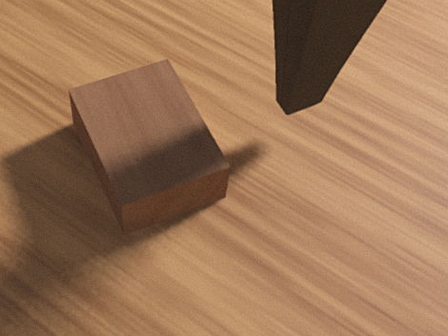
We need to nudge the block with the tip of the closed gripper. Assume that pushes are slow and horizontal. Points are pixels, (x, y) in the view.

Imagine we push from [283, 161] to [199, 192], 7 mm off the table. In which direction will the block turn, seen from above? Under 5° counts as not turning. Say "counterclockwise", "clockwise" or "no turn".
clockwise
